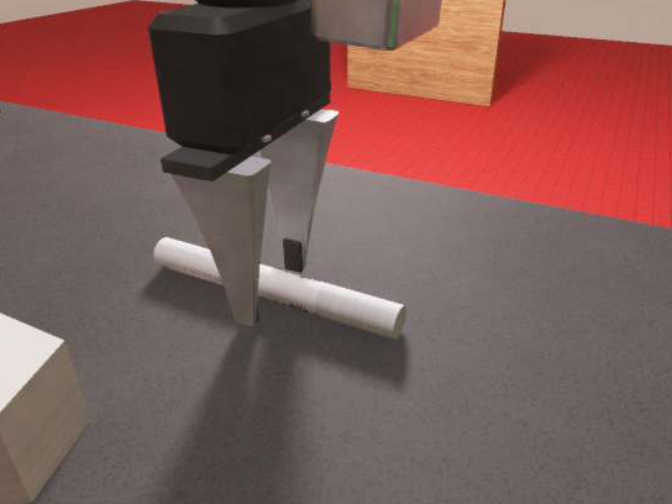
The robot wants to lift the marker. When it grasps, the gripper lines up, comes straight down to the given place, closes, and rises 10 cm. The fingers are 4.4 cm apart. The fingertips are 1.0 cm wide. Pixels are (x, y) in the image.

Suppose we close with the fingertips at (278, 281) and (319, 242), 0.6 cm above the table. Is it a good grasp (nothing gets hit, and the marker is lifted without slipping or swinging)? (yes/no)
no
